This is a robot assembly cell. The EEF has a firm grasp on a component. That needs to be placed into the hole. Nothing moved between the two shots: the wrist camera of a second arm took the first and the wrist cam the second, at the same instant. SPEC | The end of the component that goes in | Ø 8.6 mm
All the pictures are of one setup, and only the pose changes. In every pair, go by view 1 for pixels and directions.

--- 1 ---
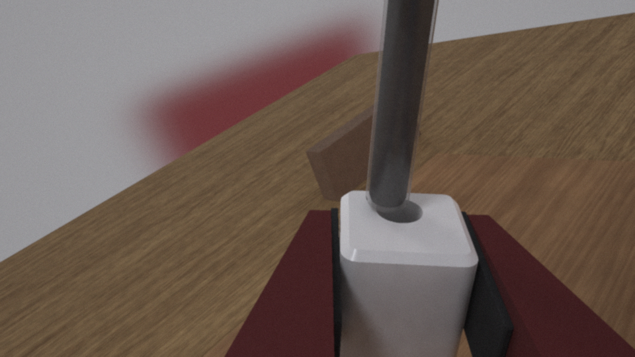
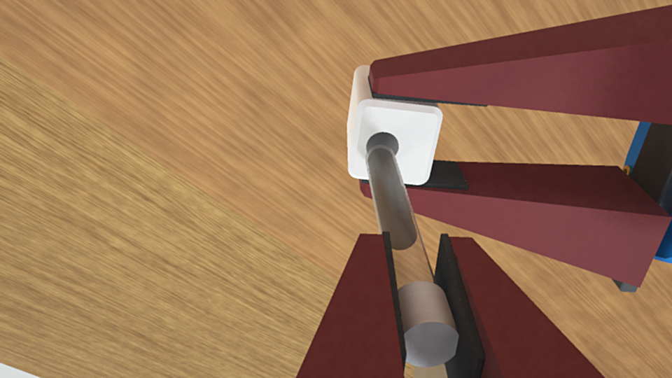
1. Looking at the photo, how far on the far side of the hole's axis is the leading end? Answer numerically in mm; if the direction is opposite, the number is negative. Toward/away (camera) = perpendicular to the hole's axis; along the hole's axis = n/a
+0.1

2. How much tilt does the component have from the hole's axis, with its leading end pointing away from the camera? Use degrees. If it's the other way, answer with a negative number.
+3

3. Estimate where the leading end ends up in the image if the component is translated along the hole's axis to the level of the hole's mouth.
(386, 208)

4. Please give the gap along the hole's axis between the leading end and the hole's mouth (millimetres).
1.6 mm

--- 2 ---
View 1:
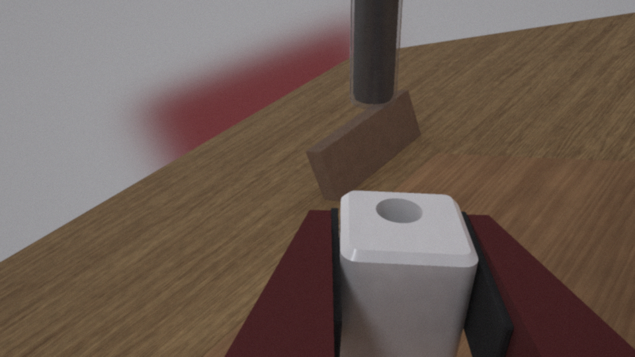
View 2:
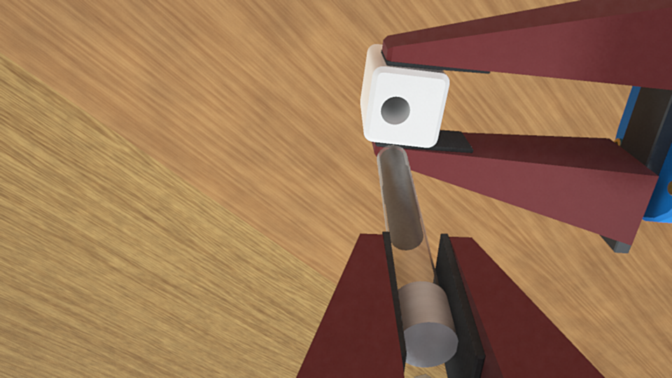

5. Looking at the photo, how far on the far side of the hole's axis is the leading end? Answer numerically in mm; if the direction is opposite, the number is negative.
+1.2

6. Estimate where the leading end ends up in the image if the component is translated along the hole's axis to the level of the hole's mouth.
(364, 203)

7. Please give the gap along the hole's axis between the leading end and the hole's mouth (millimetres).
21.6 mm

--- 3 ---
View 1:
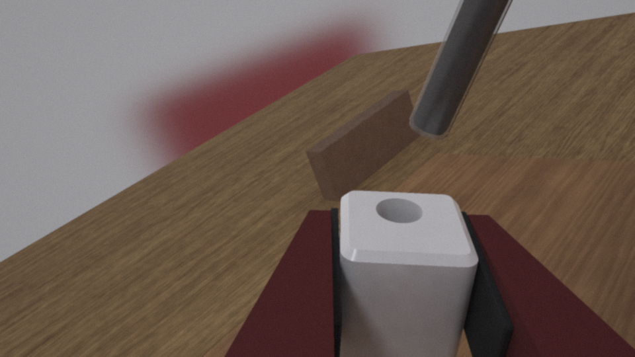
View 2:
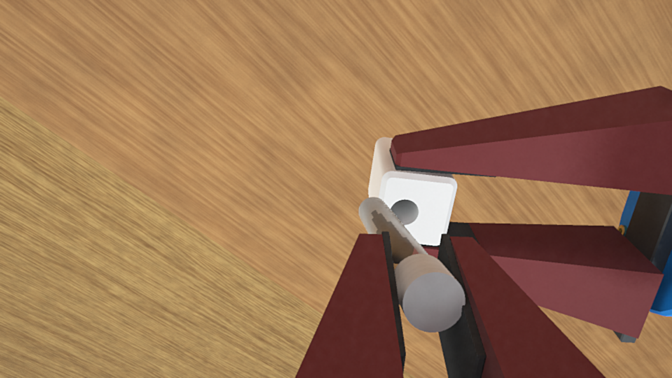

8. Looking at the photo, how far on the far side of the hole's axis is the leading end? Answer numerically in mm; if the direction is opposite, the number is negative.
+12.5

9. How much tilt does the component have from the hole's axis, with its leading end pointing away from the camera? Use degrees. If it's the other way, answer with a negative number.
0

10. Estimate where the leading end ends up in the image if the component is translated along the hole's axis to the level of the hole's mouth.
(419, 183)

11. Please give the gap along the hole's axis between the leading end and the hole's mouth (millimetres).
12.5 mm
